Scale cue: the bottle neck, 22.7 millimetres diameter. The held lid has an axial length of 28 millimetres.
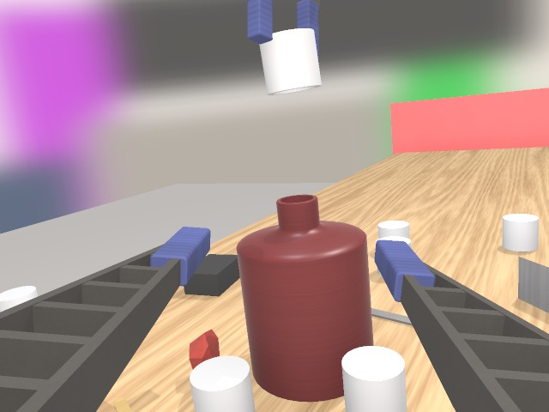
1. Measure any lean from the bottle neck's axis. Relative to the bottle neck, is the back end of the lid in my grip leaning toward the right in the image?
No
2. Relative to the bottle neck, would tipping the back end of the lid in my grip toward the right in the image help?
Yes
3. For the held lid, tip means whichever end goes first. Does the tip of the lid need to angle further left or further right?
Further left
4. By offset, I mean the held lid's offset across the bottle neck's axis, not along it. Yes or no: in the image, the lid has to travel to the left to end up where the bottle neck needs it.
Yes
